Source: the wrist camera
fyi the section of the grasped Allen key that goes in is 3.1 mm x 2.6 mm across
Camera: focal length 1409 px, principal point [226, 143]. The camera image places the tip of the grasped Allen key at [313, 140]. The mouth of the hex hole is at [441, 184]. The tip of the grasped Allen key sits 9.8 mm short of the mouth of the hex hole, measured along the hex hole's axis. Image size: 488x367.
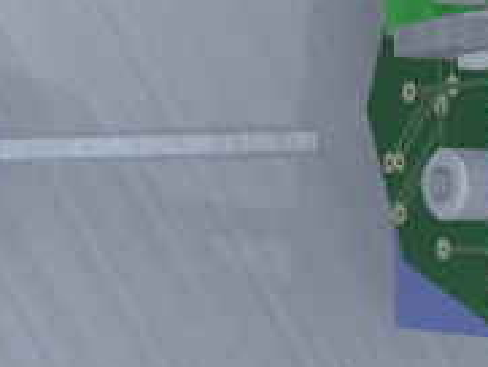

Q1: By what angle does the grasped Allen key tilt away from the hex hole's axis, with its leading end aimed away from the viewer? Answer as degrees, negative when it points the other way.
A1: -11
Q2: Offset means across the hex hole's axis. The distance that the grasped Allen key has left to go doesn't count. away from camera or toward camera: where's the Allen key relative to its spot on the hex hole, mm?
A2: away from camera, 5.8 mm
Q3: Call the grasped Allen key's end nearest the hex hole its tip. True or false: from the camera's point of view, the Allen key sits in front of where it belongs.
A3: False
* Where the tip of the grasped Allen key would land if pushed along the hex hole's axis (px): [403, 143]
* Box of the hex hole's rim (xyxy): [429, 164, 452, 204]
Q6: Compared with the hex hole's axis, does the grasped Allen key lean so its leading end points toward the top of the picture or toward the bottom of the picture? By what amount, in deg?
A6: 3° up
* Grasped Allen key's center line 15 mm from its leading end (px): [150, 145]
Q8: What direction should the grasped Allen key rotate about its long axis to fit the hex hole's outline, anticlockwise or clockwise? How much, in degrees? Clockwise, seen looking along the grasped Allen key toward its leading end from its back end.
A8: Hard to tell from this view: probably between 18° clockwise and 12° anticlockwise. A closer look or another angle would help.
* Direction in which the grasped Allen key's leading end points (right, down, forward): [0.95, -0.03, 0.31]
